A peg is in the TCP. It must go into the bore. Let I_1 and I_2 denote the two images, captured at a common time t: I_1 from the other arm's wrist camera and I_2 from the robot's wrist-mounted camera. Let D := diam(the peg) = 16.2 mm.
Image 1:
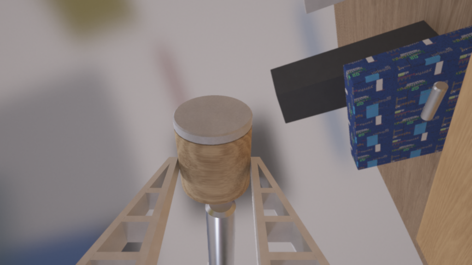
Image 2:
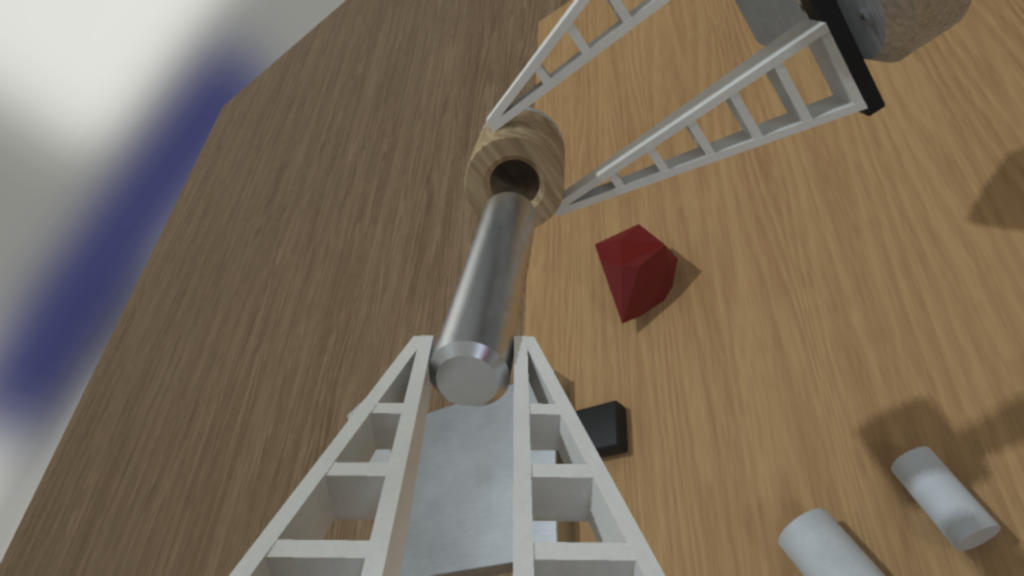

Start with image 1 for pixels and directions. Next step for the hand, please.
Move the peg 2 mm left and 1 mm to the near side. Then push it straight in.
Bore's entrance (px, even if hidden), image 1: [215, 179]
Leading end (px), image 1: [220, 203]
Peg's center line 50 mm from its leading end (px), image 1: [221, 256]
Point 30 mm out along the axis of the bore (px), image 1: [217, 219]
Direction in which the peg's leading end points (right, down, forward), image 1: [0.02, -0.81, -0.59]
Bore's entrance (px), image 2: [514, 185]
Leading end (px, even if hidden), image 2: [510, 214]
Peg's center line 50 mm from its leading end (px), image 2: [488, 299]
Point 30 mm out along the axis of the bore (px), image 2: [506, 223]
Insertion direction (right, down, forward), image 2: [0.08, -0.50, 0.86]
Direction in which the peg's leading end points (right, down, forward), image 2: [0.11, -0.50, 0.86]
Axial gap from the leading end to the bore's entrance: 18 mm
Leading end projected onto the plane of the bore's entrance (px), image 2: [514, 192]
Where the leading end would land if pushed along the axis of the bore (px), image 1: [219, 177]

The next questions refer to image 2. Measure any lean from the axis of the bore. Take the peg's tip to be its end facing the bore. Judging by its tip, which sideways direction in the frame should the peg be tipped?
Left

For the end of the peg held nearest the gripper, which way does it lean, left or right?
left

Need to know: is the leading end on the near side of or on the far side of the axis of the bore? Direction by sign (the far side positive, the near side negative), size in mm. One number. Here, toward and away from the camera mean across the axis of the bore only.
2

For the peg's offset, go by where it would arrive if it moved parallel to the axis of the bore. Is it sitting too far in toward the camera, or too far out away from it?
Too far out away from it
